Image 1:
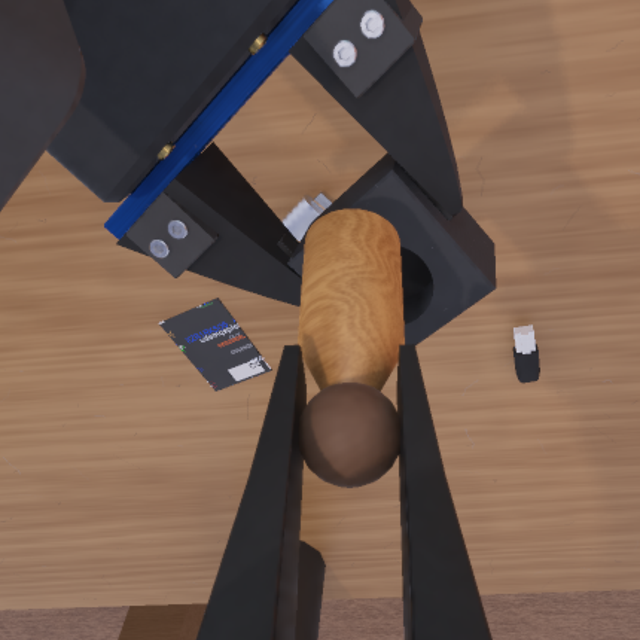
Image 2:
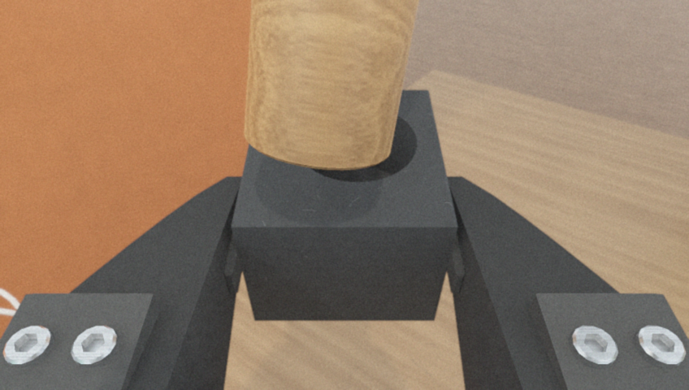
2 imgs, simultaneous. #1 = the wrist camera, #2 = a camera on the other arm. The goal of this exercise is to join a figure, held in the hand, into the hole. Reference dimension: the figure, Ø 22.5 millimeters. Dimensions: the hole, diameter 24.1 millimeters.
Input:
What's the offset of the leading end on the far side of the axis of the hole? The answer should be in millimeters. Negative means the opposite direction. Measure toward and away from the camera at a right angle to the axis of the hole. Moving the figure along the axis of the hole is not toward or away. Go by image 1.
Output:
-14.2
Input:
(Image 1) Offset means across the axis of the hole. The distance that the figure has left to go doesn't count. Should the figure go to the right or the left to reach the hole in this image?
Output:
The right
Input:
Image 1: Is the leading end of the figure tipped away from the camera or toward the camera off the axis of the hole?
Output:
toward
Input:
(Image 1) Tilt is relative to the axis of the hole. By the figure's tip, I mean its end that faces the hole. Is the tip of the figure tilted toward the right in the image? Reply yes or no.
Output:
no
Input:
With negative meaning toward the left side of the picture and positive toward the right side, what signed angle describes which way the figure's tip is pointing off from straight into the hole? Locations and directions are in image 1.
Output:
-13°
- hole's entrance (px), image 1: [388, 286]
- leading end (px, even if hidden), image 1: [352, 245]
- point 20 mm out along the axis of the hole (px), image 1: [378, 323]
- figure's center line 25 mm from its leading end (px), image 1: [351, 325]
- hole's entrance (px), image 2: [356, 140]
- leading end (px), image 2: [318, 142]
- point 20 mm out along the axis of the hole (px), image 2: [358, 48]
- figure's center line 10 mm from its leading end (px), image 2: [325, 77]
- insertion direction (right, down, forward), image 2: [0.00, 0.70, 0.71]
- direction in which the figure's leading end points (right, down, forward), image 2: [-0.14, 0.90, 0.42]
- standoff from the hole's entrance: 13.6 mm
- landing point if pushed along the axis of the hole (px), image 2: [321, 203]
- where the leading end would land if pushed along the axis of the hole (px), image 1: [361, 224]
